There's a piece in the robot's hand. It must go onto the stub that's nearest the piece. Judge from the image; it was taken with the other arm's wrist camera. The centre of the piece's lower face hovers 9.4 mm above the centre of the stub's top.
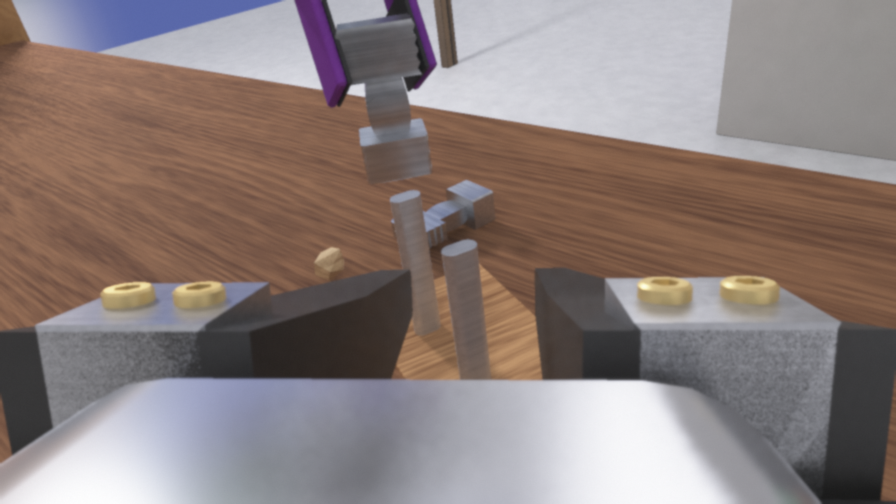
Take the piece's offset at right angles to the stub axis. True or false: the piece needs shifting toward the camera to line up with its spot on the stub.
True
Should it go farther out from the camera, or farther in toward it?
Farther in toward the camera, 2.2 mm.
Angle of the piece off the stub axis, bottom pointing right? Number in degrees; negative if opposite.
0
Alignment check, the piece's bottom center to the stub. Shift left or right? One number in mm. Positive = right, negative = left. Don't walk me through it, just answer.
0.5
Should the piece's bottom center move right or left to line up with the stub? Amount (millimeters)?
0.5 mm right
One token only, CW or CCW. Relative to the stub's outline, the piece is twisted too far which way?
CW
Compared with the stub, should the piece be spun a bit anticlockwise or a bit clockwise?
anticlockwise
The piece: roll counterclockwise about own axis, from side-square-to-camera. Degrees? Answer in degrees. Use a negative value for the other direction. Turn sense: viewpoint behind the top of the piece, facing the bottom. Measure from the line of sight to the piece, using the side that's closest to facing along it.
1
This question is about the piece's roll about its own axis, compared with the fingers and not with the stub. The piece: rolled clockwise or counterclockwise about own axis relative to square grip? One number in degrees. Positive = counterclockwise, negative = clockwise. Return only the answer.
-17
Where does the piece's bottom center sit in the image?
(398, 169)
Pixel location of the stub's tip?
(405, 196)
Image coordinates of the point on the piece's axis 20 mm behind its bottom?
(389, 114)
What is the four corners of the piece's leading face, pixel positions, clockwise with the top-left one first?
(366, 165), (427, 155), (433, 174), (368, 185)
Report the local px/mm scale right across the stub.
2.8
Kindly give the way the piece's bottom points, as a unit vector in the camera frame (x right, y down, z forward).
[0.12, 0.84, 0.53]
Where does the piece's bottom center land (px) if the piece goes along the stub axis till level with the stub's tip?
(403, 193)
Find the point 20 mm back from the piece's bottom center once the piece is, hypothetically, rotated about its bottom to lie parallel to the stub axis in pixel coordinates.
(389, 114)
